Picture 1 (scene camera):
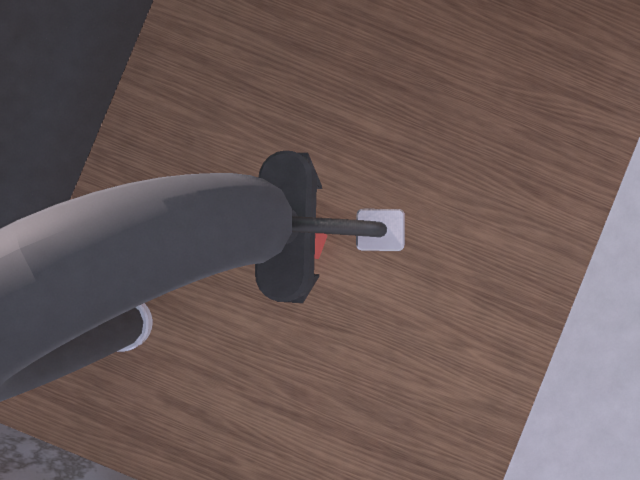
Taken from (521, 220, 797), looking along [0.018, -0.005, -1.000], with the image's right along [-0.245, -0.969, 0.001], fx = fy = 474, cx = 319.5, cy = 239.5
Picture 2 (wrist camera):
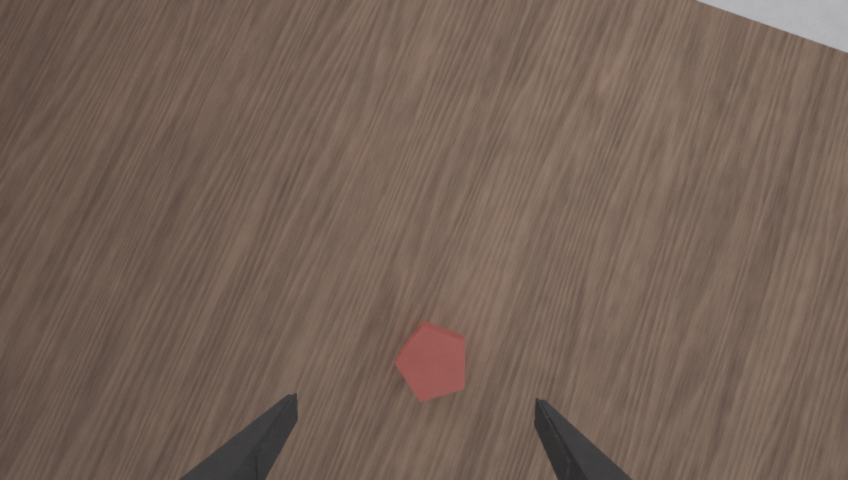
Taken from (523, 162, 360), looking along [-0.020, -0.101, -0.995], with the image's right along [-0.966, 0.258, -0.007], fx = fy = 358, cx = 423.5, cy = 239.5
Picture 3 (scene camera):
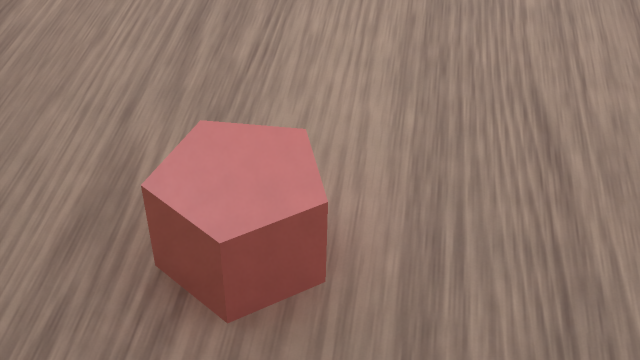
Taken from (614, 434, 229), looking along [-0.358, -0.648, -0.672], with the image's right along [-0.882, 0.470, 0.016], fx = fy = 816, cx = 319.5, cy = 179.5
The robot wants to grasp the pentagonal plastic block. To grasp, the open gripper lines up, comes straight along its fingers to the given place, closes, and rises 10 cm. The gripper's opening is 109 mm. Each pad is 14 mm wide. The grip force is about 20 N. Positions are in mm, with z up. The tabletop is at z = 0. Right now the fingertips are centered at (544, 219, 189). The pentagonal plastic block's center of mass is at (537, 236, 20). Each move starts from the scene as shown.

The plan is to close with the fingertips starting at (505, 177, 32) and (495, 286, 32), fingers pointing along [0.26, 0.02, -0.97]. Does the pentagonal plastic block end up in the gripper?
No.

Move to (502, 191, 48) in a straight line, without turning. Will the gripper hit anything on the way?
No

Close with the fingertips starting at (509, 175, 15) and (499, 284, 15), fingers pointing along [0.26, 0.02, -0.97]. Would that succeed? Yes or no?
No

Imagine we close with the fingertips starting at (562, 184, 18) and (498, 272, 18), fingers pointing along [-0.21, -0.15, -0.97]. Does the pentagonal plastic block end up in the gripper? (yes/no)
yes

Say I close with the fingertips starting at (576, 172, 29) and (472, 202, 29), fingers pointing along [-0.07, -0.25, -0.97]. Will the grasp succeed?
No

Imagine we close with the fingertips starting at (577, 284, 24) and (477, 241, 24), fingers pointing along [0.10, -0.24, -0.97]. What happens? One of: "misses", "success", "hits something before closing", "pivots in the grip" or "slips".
slips

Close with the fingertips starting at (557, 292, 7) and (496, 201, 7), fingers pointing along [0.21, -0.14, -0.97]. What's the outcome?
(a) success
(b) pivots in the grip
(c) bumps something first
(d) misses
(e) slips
a

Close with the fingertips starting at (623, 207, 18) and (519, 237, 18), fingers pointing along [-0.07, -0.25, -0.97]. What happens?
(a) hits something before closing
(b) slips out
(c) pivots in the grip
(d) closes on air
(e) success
a

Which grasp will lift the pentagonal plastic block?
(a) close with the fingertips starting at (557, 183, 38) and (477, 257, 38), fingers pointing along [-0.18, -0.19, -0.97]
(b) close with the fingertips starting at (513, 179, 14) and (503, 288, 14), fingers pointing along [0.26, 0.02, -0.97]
(a)

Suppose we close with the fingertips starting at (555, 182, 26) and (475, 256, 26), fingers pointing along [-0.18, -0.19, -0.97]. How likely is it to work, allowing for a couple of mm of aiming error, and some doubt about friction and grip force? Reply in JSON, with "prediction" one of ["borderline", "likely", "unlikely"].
{"prediction": "likely"}

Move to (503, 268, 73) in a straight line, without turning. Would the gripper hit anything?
No
